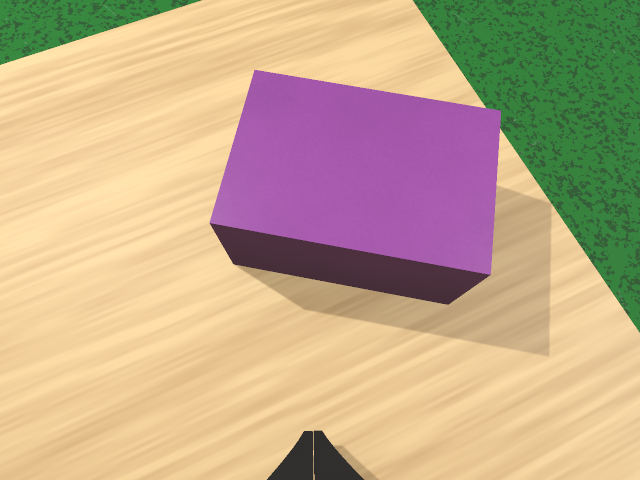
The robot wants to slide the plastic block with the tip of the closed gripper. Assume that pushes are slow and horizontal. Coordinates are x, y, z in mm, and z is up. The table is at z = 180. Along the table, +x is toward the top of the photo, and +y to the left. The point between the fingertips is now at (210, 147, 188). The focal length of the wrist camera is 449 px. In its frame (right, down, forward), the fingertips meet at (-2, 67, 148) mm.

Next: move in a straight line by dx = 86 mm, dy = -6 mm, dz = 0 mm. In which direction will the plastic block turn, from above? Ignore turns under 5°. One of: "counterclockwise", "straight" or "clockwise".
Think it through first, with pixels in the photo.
The push goes from (313, 443) to (329, 203).
In the photo, it goes mostly up.
The center of mass is at (356, 193). Projected to the push's height, it's at (353, 209).
The push's line passes left of the center of mass.
Pushing up, left of the center of mass, turns it clockwise.
Answer: clockwise
